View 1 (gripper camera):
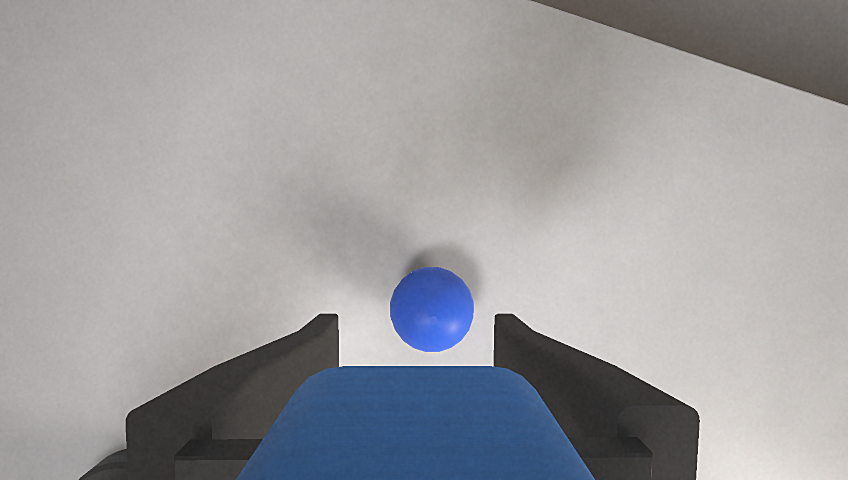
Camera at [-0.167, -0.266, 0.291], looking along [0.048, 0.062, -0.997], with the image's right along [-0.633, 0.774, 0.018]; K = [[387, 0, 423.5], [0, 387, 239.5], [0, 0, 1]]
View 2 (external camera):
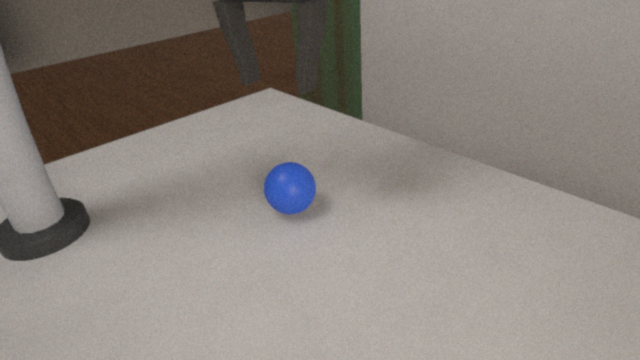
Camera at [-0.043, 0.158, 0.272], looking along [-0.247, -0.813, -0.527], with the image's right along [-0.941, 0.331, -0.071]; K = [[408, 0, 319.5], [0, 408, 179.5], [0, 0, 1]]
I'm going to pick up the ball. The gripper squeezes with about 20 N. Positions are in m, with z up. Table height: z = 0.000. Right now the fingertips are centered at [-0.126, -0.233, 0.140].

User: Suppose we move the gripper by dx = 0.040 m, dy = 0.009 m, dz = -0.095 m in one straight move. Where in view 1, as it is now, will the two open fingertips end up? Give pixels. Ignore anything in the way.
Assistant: [340, 346] and [436, 346]

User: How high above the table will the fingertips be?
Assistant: 0.044 m

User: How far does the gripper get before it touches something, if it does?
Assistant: About 0.090 m

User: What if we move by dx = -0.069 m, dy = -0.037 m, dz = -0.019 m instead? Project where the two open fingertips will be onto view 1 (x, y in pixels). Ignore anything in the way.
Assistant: [379, 153] and [522, 154]

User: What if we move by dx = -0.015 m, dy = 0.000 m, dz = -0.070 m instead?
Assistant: [380, 280] and [487, 280]
